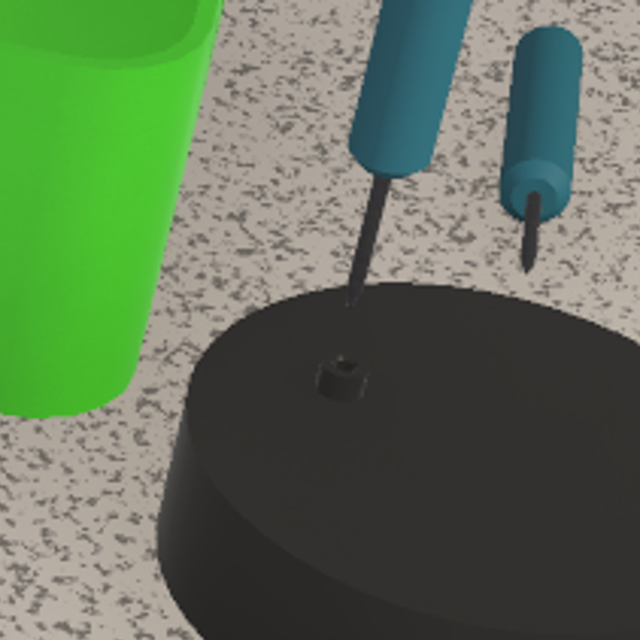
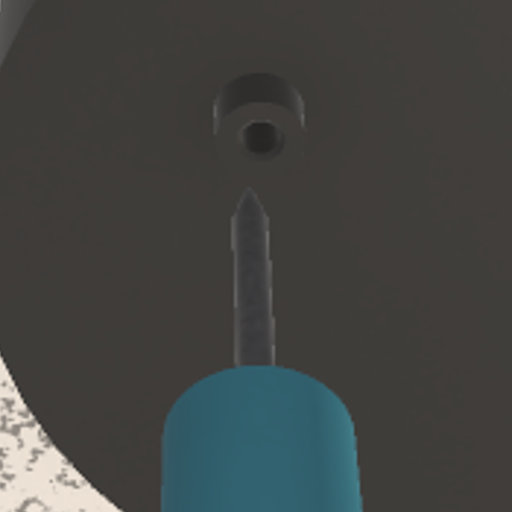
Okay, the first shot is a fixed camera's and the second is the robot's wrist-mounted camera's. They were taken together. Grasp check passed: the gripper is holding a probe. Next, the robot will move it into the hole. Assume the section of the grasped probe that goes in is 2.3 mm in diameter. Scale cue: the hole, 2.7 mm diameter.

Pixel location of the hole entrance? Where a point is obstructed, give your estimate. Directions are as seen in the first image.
[345, 364]

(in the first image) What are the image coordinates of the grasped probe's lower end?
[349, 309]

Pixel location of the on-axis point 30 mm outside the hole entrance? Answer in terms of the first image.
[398, 166]

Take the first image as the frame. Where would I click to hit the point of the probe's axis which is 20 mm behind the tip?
[382, 177]

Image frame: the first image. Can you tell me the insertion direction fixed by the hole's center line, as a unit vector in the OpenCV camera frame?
[-0.10, 0.71, 0.69]

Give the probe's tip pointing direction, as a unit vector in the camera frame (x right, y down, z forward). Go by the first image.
[-0.09, 0.70, 0.71]

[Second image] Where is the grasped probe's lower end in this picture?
[249, 188]

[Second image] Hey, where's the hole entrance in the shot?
[260, 140]

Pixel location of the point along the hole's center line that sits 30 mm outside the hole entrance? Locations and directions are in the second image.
[282, 433]

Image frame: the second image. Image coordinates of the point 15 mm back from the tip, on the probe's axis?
[254, 336]

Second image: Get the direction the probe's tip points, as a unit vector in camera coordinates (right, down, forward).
[0.03, -0.43, 0.90]

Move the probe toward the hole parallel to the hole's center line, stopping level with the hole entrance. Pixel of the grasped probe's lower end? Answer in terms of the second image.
[245, 125]

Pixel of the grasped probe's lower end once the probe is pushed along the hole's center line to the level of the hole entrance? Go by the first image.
[336, 358]

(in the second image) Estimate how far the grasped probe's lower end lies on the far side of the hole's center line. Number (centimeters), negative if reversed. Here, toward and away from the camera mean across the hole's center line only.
-0.13

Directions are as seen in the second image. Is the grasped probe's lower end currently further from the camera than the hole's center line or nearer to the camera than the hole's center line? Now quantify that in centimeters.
0.13 cm nearer
